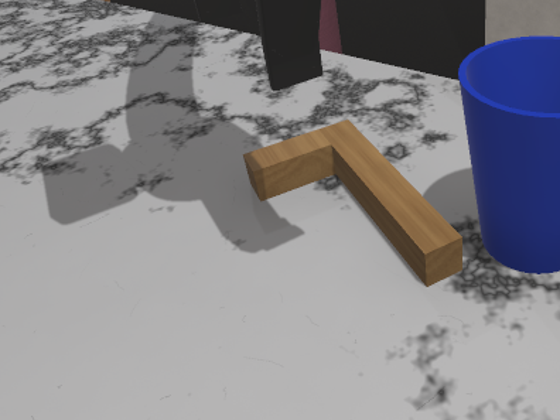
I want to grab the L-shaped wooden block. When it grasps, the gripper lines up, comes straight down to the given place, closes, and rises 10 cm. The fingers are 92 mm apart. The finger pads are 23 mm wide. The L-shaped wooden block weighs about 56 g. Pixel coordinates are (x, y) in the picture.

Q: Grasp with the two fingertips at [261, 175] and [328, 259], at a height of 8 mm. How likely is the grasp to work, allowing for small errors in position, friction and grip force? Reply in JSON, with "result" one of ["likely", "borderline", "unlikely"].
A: {"result": "unlikely"}
